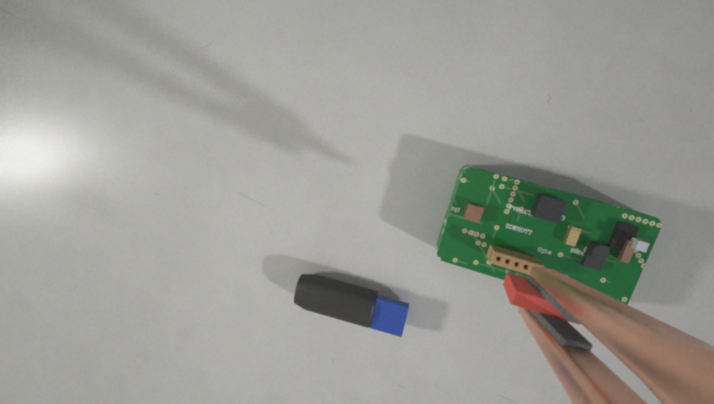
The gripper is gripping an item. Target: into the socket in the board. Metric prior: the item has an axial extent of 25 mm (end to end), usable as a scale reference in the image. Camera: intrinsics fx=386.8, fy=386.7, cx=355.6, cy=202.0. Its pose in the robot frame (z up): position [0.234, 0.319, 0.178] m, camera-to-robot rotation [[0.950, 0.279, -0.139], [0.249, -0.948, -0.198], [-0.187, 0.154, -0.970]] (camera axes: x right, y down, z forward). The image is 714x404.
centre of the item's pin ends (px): [528, 277]
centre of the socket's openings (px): [516, 264]
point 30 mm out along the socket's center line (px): [537, 294]
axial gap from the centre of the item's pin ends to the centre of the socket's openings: 17.2 mm

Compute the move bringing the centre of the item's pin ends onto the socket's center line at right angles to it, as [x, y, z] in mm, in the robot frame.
[0.0, -1.1, 0.0]

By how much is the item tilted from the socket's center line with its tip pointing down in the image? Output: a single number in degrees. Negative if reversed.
0

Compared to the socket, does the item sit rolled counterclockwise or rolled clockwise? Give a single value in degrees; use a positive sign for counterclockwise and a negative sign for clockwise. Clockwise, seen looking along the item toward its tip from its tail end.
2

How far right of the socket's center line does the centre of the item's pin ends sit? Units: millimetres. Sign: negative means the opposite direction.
0.3

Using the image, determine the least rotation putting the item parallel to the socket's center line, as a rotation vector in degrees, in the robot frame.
[0, 2, 0]

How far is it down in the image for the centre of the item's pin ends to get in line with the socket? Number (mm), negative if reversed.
1.0

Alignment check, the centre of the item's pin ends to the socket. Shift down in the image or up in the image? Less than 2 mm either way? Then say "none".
none
